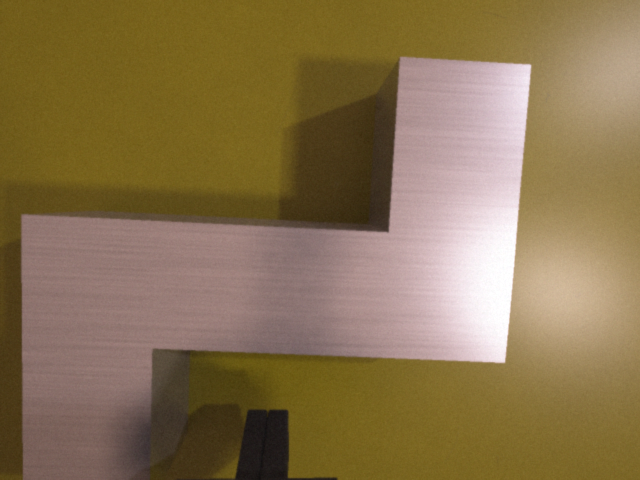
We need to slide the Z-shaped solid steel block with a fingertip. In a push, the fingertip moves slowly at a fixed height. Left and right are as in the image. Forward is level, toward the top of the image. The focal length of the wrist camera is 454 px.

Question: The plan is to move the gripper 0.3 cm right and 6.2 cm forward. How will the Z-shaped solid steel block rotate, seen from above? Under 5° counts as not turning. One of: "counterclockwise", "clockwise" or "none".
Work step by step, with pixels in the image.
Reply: The push goes from [268, 433] to [278, 197].
In the image, it goes mostly up.
The center of mass is at [275, 277].
The push's line passes through the center of mass.
Pushing up, through the center of mass, slides it with almost no turn.
Answer: none
